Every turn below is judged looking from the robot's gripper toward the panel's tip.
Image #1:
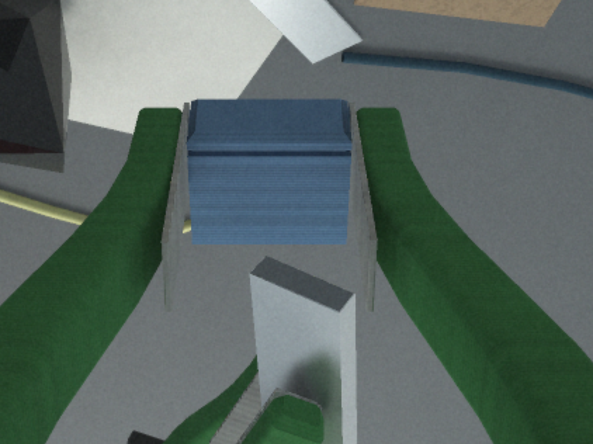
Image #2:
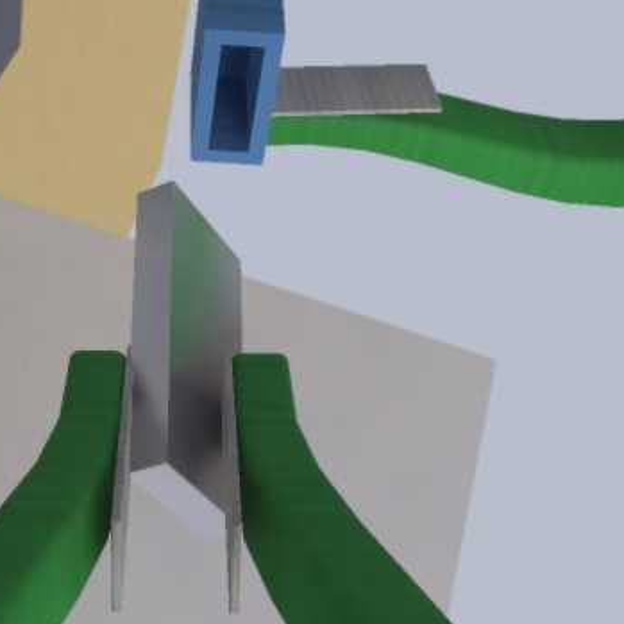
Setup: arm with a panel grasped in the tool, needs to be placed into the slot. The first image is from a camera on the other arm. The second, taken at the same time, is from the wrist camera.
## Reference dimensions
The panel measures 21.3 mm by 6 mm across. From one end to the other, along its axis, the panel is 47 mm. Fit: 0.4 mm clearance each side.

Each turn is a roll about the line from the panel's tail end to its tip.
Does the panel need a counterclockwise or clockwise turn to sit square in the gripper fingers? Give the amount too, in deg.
Clockwise, 30°
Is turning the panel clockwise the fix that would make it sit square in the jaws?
Yes
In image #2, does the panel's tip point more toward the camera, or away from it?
Away
